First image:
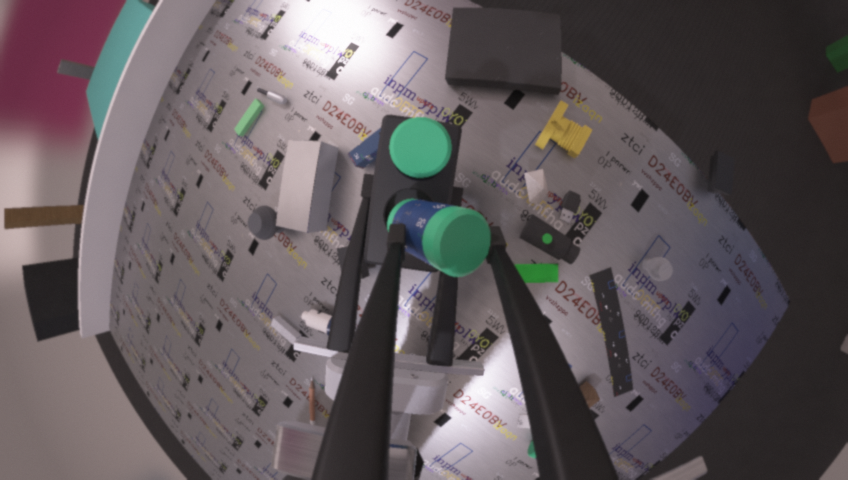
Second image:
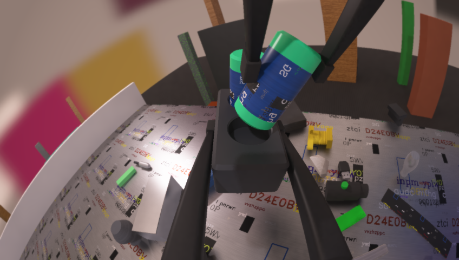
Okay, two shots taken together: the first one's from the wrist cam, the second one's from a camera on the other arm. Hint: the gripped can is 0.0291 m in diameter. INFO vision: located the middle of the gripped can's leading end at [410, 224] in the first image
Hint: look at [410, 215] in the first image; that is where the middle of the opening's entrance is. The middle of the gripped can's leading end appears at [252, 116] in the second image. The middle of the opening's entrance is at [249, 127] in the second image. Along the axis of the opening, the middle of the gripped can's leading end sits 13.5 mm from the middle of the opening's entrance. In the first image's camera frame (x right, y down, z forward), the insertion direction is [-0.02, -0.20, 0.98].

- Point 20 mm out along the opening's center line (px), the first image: [409, 219]
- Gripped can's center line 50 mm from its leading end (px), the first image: [458, 241]
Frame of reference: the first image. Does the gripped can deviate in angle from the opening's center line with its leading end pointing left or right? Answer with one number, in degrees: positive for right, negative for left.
-26
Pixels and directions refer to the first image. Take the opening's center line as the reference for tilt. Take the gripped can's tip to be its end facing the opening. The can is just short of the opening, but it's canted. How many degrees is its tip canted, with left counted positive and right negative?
+26°
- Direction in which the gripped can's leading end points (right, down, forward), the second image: [-0.43, 0.69, 0.58]
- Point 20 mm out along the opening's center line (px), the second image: [252, 105]
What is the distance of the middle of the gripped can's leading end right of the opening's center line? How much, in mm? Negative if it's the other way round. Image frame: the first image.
0.0
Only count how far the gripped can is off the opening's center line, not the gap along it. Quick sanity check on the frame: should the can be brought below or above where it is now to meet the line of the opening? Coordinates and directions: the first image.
Above
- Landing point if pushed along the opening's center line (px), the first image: [410, 220]
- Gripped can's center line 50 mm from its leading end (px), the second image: [296, 50]
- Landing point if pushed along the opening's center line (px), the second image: [251, 131]
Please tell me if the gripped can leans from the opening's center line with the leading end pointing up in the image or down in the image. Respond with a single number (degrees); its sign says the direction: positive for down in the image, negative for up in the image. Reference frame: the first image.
-1
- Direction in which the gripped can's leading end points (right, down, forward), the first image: [-0.45, -0.19, 0.87]
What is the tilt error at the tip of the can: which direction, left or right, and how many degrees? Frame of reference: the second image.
Left, 25°
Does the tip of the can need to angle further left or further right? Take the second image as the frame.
Further right
